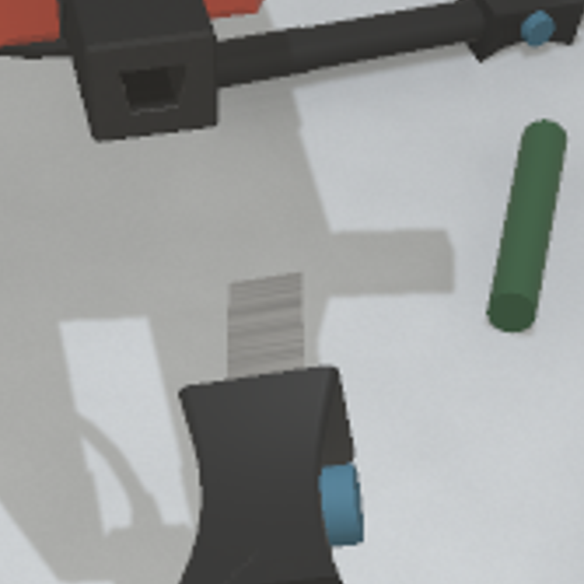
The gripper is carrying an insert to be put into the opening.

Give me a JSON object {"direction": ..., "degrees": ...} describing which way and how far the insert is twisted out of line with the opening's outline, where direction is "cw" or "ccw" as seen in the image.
{"direction": "ccw", "degrees": 10.4}
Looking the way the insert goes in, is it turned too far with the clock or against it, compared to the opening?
Against it
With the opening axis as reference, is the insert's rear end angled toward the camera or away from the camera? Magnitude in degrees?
5.1° away
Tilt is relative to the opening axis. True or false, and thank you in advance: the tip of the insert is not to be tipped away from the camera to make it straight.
False
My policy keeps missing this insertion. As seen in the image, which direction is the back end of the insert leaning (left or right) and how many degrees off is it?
Left, 13.1 degrees
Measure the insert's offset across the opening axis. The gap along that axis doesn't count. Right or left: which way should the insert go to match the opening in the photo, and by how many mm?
Left, 4 mm
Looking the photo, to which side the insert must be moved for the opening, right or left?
Left
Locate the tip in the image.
(269, 292)
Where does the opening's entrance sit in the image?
(153, 89)
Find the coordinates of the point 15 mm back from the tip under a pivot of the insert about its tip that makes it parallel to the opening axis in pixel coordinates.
(310, 412)
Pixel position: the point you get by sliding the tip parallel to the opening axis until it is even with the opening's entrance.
(197, 81)
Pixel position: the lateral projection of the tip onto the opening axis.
(219, 301)
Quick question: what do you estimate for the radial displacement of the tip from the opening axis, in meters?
0.004
